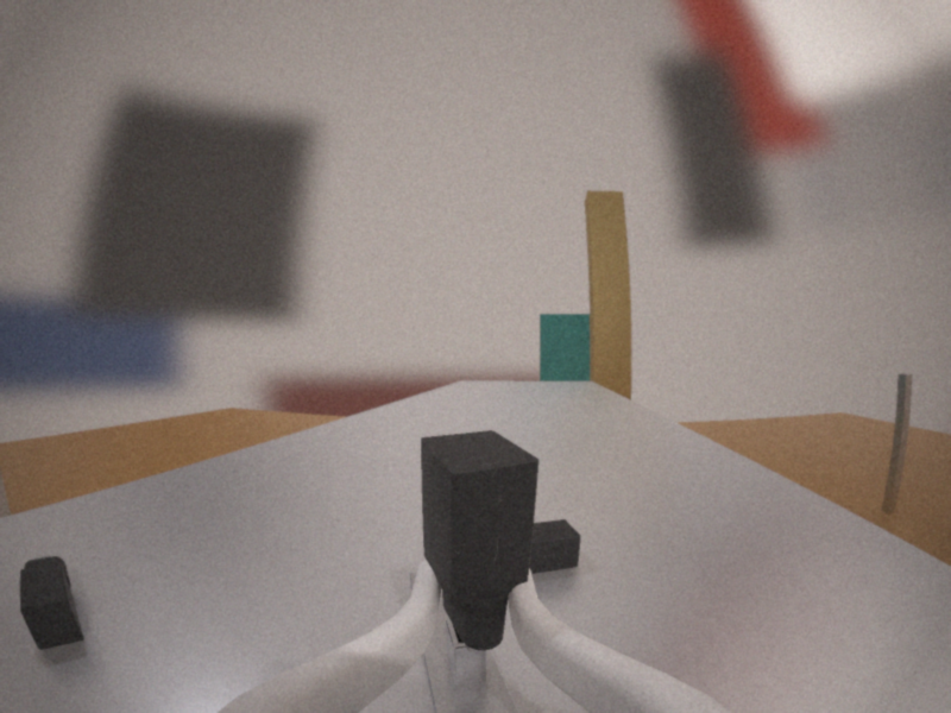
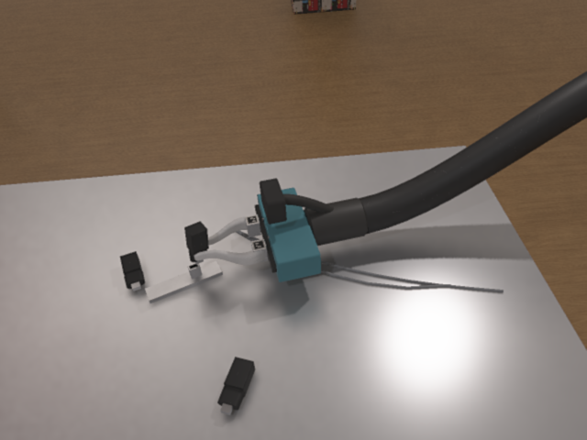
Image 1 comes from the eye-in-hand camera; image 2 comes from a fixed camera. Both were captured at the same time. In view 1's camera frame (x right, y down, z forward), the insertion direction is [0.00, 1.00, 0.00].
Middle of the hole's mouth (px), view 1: [465, 631]
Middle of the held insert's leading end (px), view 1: [471, 638]
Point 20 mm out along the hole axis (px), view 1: [464, 578]
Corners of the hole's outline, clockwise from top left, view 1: [451, 621], [472, 619], [480, 640], [458, 643]
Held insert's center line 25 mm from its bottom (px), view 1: [472, 572]
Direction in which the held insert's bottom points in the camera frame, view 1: [-0.02, 0.99, 0.11]
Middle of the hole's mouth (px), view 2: [193, 266]
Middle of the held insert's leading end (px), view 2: [199, 261]
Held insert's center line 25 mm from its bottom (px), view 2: [197, 247]
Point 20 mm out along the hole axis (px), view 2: [190, 255]
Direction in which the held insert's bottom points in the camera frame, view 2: [-0.06, 0.76, 0.65]
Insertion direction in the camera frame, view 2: [0.05, 0.73, 0.69]
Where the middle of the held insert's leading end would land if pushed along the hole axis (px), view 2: [199, 263]
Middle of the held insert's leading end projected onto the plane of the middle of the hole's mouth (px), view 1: [471, 648]

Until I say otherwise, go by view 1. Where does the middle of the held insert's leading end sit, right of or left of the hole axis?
Right

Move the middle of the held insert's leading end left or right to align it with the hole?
Left

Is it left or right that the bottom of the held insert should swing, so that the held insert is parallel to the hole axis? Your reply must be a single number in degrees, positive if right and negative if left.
1

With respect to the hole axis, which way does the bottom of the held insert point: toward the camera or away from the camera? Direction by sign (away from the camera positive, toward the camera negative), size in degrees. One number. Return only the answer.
7

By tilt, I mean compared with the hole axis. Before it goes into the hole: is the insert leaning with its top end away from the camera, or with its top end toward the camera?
toward

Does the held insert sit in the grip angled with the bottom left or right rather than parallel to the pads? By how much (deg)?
1° left

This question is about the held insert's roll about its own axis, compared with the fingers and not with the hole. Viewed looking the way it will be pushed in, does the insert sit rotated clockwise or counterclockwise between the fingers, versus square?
counterclockwise

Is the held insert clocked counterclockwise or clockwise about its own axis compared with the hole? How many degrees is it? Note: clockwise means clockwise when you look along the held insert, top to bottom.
10° counterclockwise

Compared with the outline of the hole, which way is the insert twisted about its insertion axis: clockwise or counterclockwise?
It's twisted counterclockwise.

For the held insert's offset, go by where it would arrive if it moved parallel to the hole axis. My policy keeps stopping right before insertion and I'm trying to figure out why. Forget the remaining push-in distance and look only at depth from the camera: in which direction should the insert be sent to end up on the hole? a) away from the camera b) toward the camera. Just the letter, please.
a
